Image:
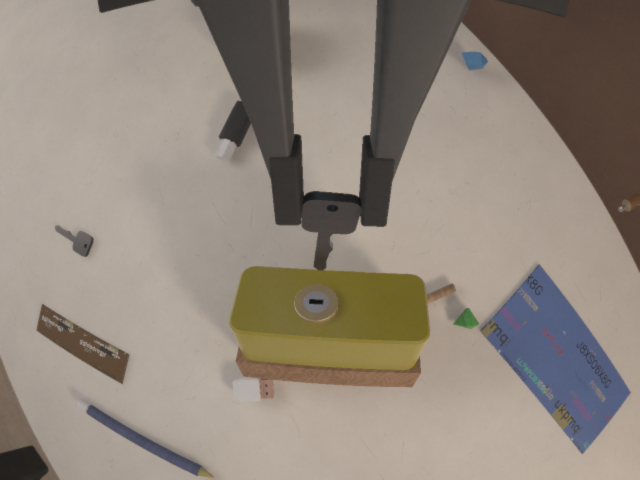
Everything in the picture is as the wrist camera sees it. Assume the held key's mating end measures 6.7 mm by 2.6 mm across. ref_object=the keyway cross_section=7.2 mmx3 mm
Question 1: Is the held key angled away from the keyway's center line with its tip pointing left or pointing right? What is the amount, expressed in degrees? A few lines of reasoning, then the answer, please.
Tip at (320, 267)
50 mm back along its center line: (333, 199)
If it were straight, that would be at (318, 177)
The difference has a component of 13.5 px right
At about 2.98 px/mm, that's 13.5 / 2.98 = 4.5 mm
Its tail end leans asin(4.5 / 50) = 5° that way, so its tip points left
So: Left, 5°

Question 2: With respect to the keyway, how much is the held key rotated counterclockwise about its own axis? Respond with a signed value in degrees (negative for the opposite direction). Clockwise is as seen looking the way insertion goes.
3

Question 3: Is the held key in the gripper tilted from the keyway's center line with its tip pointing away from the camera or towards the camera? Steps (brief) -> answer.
If it were straight, the held key would be seen about 38° from end-on
It's seen about 27° from end-on
Its tail end leans 38 - 27 = 11° towards the camera, so its tip points away from the camera
So: Away

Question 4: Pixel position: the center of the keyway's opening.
(316, 301)

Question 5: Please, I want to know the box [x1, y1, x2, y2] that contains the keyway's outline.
[308, 298, 323, 304]

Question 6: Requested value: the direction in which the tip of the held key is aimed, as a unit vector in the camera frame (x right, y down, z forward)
[-0.08, 0.51, 0.85]

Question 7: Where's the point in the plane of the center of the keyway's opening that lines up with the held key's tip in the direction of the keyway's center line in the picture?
(321, 301)

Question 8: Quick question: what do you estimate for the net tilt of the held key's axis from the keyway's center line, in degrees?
13°
